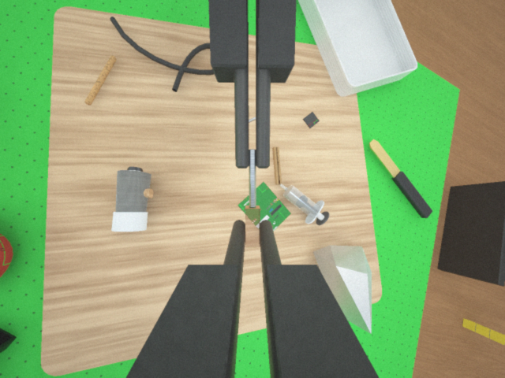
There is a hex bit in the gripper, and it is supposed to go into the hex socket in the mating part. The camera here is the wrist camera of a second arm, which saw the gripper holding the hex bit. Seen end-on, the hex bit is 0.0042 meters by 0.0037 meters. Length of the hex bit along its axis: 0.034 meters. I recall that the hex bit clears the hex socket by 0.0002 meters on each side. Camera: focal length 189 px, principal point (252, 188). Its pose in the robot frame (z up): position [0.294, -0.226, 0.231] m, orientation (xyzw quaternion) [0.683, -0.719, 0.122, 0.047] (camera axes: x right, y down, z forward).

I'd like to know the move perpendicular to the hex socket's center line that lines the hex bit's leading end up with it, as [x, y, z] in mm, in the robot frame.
[0.0, 0.0, 0.0]
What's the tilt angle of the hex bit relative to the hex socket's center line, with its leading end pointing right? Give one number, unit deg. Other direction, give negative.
0
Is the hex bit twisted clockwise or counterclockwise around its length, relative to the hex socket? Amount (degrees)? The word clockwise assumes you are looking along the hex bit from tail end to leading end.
Can't tell exactly from this view: somewhere between 44 degrees clockwise and 22 degrees counterclockwise. A closer look or another angle would help.
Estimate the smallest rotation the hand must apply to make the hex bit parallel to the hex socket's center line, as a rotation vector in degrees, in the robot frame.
[0, 0, 0]
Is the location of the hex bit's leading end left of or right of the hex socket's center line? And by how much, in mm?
0 mm
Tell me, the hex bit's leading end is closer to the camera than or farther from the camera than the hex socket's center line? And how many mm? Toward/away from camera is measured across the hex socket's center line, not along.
Unclear from this view: somewhere between 5 mm closer and 6 mm farther. A closer look or another angle would help.
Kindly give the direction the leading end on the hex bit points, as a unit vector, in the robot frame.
[-0.97, 0.00, -0.25]
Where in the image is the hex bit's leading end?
(252, 206)
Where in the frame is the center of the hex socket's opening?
(252, 207)
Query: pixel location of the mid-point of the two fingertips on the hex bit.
(252, 168)
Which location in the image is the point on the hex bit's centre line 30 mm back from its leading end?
(252, 156)
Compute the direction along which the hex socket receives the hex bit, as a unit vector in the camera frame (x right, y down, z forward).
[0.00, 0.99, 0.15]
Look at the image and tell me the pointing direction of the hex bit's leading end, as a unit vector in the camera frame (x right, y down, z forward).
[0.00, 0.99, 0.15]
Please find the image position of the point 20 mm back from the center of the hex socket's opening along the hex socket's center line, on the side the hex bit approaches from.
(252, 173)
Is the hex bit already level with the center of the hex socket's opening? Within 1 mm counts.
Yes
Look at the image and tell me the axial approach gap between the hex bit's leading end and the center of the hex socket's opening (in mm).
0 mm
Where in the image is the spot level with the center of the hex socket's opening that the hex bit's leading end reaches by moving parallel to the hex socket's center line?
(252, 207)
